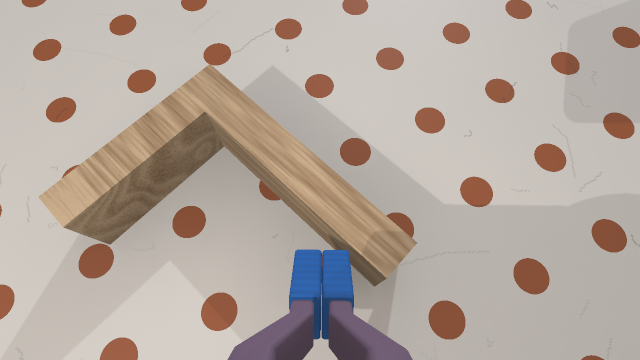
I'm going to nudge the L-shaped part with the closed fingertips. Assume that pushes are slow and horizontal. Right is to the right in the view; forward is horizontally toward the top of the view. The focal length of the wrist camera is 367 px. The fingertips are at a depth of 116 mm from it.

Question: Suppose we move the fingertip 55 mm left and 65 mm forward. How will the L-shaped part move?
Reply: It slides along with almost no turn.
